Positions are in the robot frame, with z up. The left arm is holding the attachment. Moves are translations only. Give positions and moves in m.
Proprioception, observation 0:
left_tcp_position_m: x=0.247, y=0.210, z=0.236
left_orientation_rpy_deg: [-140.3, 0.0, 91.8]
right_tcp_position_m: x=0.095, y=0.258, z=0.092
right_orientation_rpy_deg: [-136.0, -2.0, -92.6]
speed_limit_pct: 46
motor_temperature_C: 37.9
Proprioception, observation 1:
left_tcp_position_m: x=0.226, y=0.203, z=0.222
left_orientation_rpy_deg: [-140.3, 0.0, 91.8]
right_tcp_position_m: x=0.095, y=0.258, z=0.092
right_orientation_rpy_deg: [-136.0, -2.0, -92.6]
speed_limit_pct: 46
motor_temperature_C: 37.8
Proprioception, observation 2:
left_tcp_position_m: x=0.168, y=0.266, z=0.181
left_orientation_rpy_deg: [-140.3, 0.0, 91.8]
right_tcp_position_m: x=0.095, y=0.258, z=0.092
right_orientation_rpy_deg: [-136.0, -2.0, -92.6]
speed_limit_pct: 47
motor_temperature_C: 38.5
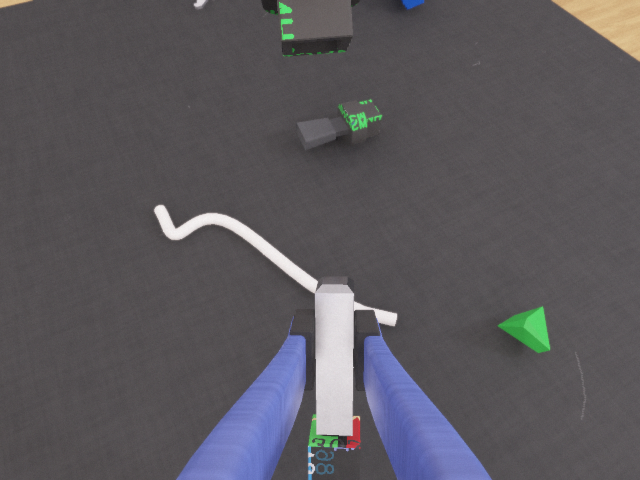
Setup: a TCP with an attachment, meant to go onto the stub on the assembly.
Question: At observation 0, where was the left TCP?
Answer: x=0.247, y=0.210, z=0.236
